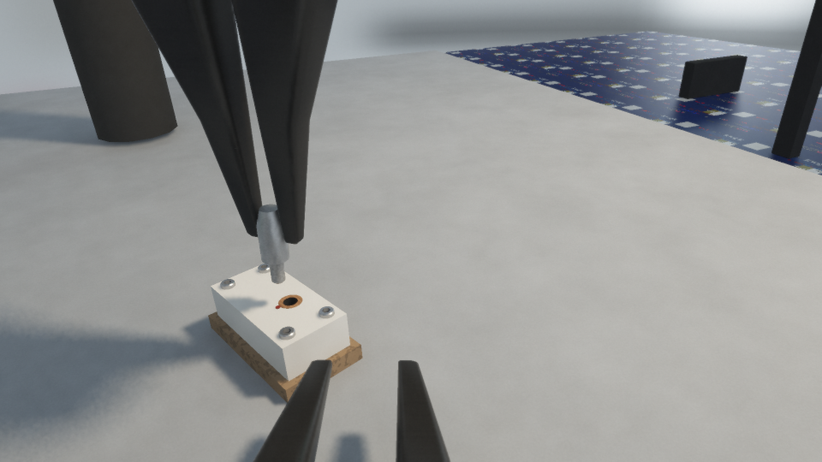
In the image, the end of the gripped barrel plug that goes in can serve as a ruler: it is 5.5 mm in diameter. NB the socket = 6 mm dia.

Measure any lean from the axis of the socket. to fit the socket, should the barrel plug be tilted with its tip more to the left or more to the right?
right
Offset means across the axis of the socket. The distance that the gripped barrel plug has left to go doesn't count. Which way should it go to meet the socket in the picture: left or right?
Right
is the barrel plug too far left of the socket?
yes
